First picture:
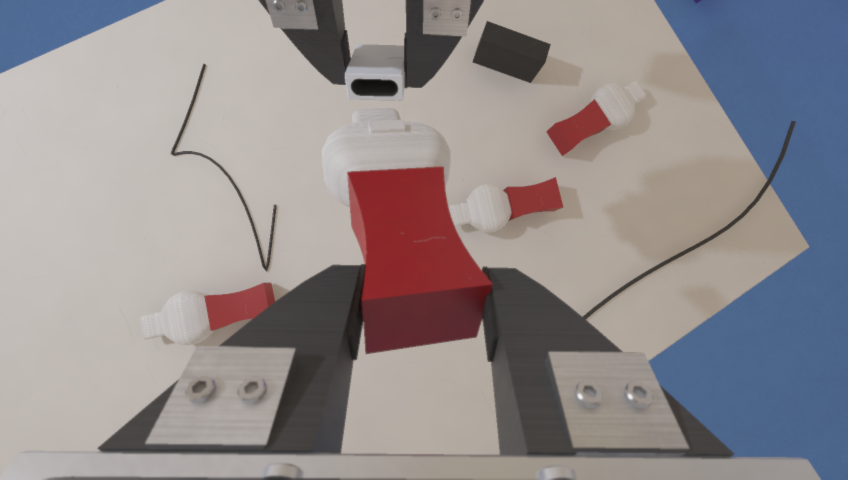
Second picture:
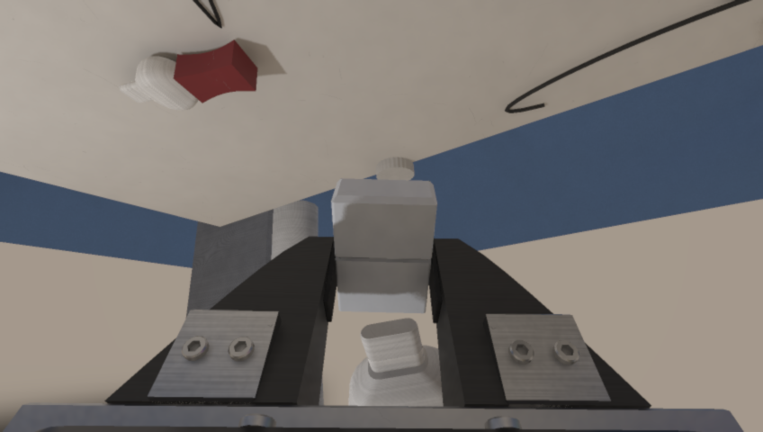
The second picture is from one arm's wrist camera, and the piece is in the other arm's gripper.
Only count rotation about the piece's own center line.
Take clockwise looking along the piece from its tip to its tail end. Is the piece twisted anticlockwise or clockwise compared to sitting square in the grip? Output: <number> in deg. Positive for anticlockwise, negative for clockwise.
3.3
